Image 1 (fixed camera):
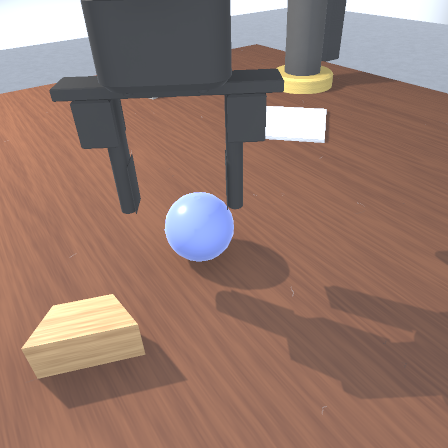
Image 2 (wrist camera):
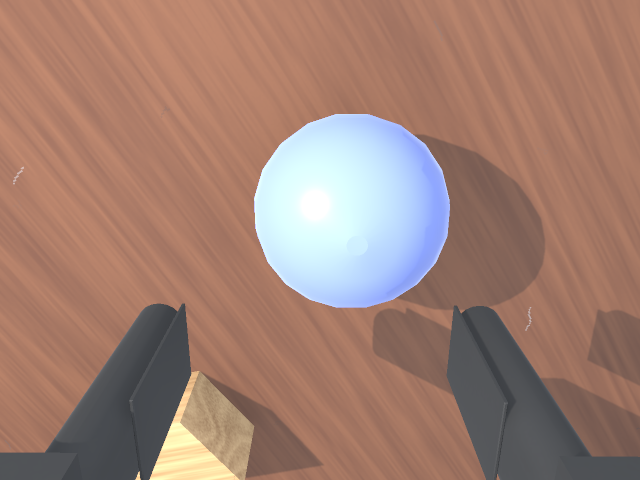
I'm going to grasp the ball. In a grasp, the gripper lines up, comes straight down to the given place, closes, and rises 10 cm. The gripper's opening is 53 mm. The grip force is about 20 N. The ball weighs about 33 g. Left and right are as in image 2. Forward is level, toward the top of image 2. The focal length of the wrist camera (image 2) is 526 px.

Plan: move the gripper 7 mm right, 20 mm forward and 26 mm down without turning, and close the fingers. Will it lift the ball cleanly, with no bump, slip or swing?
Yes.

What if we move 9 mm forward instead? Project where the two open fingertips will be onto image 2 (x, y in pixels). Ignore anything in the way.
[184, 298] and [453, 300]
